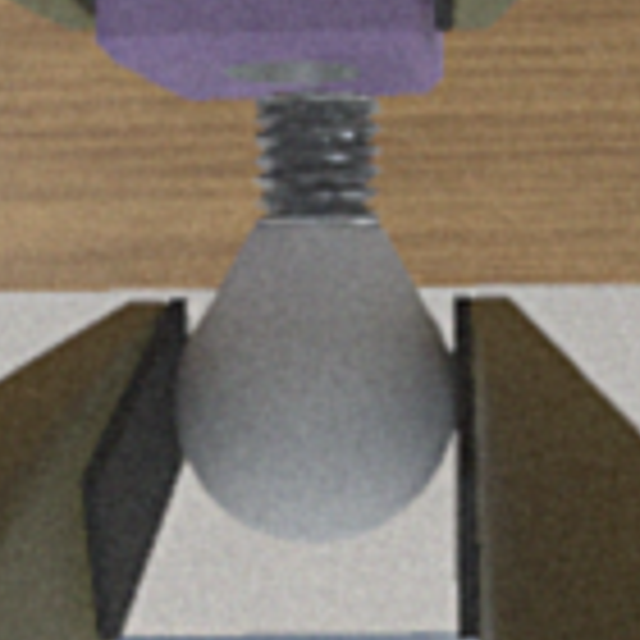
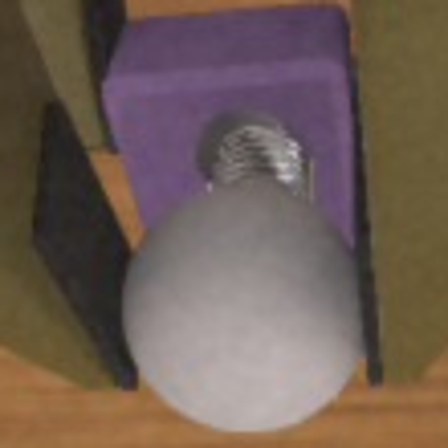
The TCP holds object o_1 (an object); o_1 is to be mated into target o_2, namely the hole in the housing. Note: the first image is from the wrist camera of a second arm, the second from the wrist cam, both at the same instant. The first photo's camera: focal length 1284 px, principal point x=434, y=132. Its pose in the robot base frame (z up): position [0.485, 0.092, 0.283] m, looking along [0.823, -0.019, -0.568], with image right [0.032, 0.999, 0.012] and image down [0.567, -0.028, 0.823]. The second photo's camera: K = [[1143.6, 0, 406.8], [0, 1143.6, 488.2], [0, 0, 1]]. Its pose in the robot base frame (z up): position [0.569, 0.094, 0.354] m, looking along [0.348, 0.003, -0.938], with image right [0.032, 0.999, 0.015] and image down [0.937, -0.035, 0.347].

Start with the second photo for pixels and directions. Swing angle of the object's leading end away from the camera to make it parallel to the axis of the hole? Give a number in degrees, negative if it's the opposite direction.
0
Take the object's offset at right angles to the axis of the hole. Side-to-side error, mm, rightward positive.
2.2 mm
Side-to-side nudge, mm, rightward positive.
-2.2 mm
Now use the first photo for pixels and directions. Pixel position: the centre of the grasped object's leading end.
x=317, y=99
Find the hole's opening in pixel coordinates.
x=293, y=73
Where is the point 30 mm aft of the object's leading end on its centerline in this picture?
x=317, y=430
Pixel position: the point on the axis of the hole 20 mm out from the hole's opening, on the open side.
x=293, y=290
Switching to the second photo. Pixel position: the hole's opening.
x=248, y=157
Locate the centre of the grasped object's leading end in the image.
x=265, y=166
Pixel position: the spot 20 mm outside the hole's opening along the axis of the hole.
x=233, y=257
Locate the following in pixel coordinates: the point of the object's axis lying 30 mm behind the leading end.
x=244, y=329
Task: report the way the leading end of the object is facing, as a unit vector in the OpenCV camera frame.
[-0.01, -0.74, 0.67]
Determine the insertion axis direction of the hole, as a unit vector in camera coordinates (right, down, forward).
[-0.01, -0.74, 0.67]
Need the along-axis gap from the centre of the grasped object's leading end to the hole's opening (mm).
2.5 mm
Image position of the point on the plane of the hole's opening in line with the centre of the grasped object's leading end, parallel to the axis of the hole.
x=266, y=155
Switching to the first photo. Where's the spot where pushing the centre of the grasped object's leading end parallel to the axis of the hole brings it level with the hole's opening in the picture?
x=317, y=72
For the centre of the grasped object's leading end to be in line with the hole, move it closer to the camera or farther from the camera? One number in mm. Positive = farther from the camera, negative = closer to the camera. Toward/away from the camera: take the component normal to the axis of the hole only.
0.5
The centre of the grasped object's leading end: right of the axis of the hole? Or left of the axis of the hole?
right
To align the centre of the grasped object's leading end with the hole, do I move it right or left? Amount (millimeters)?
left, 2.2 mm
